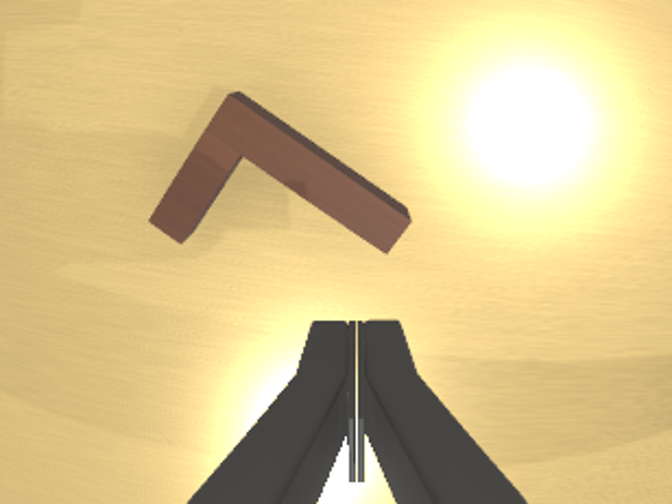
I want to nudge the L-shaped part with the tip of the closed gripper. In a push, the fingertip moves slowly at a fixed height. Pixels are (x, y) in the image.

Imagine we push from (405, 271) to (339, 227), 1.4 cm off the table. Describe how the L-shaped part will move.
It slides along with almost no turn.
